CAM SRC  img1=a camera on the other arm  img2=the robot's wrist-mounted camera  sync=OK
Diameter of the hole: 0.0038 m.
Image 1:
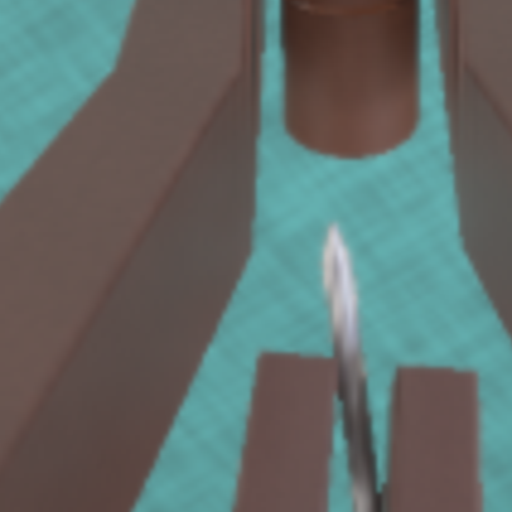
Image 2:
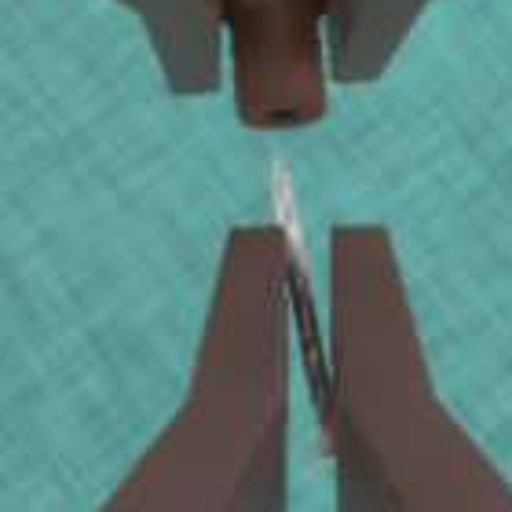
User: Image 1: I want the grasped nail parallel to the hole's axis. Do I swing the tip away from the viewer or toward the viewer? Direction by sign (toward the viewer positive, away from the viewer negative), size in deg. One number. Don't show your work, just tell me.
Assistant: 1
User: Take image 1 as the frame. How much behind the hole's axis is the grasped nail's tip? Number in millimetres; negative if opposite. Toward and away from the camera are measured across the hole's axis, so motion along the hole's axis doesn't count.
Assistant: -4.4
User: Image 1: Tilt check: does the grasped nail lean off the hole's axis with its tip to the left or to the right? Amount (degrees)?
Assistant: left, 5°
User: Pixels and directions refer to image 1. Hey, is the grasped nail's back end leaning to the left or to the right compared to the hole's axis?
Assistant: right
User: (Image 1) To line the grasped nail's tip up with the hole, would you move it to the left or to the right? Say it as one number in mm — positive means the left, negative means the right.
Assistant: -1.6
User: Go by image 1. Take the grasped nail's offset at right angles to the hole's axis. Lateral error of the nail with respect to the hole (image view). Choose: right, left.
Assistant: Left
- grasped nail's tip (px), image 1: (332, 222)
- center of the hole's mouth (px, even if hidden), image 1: (351, 123)
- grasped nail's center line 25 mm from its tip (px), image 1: (365, 493)
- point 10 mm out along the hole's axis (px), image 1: (352, 234)
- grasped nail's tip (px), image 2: (274, 152)
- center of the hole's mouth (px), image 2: (282, 115)
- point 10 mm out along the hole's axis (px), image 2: (290, 199)
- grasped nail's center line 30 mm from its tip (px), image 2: (327, 430)
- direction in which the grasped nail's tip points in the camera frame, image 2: [-0.19, -0.91, 0.37]
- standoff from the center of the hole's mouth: 5.8 mm
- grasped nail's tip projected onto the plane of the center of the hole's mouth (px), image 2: (269, 103)
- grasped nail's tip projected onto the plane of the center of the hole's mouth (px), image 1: (330, 155)
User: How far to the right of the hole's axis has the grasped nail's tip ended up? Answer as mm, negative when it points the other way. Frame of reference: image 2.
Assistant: -1.3
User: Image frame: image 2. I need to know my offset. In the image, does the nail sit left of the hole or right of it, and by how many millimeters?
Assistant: Left of it, 1.3 mm
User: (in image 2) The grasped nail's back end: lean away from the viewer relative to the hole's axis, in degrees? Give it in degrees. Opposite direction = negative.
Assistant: 0
